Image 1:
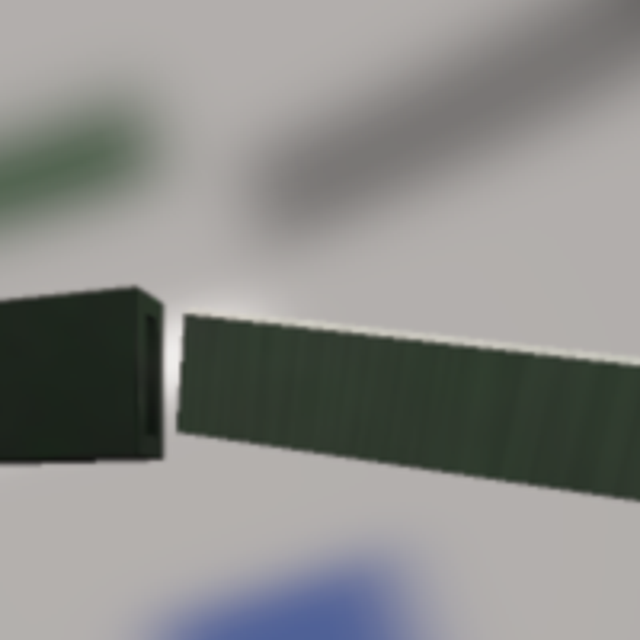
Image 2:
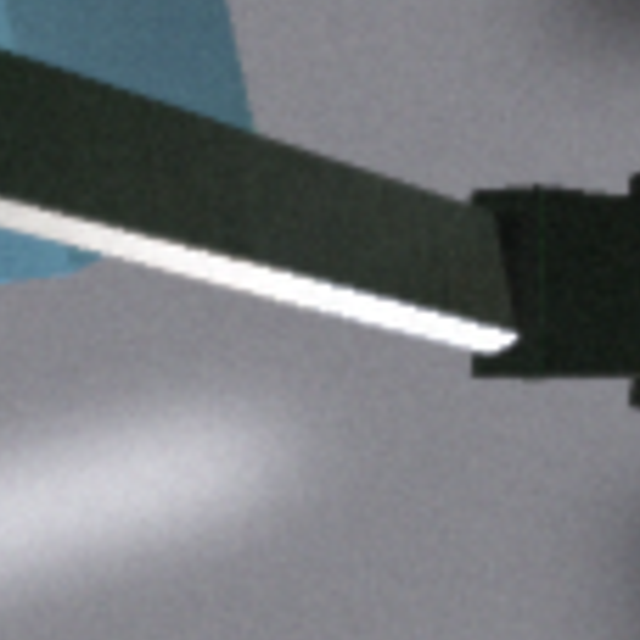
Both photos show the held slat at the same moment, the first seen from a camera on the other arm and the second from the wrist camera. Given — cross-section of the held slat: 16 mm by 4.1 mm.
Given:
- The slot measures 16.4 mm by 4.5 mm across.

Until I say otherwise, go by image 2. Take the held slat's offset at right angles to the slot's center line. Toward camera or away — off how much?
2.4 mm toward the camera.

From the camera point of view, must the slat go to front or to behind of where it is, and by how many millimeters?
To behind, 2.4 mm

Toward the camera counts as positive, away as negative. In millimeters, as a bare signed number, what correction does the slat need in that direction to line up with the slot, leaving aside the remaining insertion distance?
-2.4

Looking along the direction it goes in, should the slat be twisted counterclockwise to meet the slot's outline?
No.

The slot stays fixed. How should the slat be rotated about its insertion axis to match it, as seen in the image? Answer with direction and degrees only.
clockwise 21 degrees

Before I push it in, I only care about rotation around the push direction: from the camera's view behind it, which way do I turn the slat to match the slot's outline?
Clockwise

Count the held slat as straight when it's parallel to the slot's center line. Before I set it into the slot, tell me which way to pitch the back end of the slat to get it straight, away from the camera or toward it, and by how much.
Toward the camera by 7°

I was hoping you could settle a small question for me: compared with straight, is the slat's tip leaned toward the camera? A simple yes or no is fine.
Yes

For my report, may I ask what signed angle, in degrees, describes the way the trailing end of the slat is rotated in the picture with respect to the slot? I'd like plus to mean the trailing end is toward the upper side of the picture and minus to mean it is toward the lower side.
+9°

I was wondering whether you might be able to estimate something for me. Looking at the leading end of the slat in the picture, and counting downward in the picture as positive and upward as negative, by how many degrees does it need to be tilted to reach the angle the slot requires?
-9°

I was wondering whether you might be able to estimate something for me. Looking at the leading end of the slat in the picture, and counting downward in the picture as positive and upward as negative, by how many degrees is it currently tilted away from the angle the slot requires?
+9°
